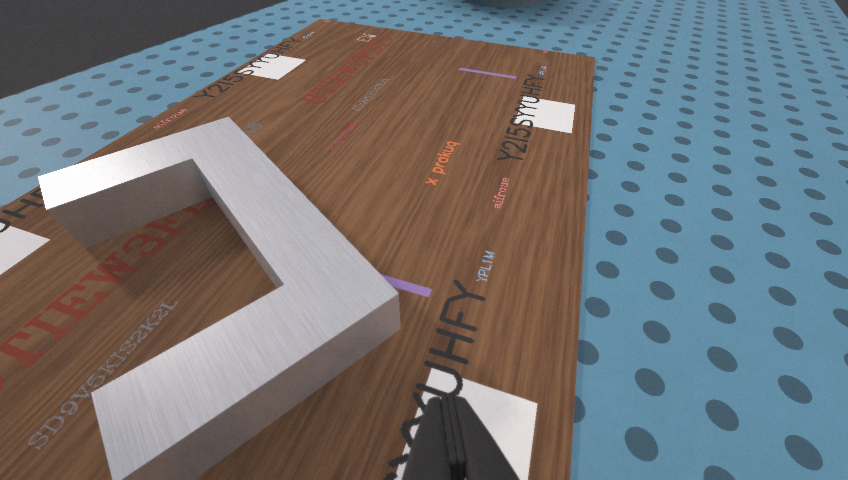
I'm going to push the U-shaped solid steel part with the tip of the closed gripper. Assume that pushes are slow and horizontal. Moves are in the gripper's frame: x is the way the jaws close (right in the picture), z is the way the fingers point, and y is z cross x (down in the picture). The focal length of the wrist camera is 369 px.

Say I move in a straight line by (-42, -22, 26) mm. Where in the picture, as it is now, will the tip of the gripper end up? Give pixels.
(326, 309)

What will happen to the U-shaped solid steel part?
It slides along with almost no turn.

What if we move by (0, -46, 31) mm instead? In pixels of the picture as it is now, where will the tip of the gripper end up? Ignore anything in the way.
(439, 241)

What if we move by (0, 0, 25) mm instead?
(440, 365)
